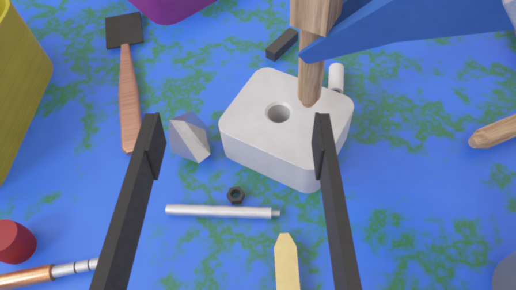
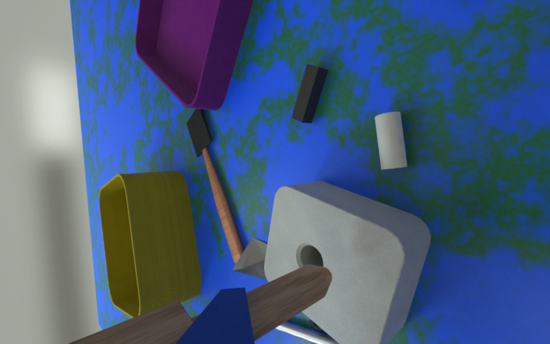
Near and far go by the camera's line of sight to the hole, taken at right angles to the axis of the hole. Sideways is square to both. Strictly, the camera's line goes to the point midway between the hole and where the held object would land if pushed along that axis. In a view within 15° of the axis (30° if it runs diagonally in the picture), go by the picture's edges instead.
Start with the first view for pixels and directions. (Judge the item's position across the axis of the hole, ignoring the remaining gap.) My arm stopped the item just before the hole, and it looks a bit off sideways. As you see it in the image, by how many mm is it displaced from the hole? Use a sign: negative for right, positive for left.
-17.3 mm
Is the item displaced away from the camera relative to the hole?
No
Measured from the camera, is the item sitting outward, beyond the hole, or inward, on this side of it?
Inward
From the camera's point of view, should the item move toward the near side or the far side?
Toward the far side.
